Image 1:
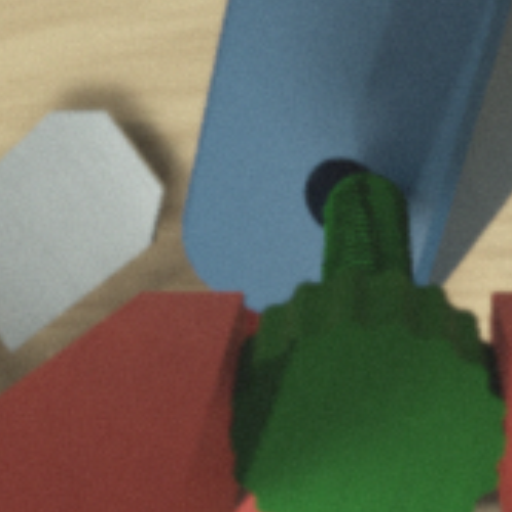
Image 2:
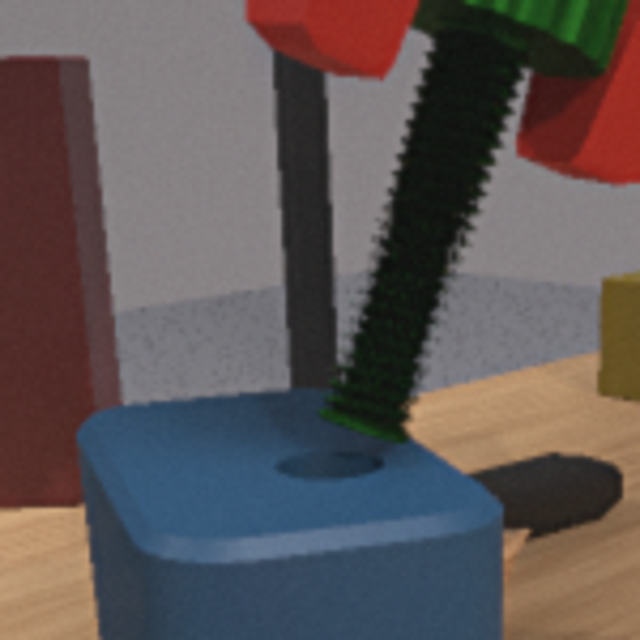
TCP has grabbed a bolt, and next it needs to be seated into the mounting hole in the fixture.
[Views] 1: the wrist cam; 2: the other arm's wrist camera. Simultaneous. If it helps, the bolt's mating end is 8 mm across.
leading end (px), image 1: (367,208)
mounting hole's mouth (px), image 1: (344,198)
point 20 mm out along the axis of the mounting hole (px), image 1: (255,277)
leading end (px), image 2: (362,430)
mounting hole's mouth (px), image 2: (330,465)
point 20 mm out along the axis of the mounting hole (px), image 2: (318,203)
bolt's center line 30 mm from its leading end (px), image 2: (480,50)
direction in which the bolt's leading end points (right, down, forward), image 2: [-0.30, 0.93, 0.21]
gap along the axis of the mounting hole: 2.3 mm
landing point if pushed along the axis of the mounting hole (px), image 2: (363,457)
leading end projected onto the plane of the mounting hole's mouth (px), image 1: (375,200)

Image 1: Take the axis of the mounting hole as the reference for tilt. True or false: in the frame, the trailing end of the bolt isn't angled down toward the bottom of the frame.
False

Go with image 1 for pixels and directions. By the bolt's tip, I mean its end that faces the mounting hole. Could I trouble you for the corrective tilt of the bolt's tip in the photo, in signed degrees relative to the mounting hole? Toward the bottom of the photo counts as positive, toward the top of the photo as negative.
+3°

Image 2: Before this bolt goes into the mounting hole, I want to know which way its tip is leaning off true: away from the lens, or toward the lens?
Toward the lens

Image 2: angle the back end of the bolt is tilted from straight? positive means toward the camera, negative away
-8°
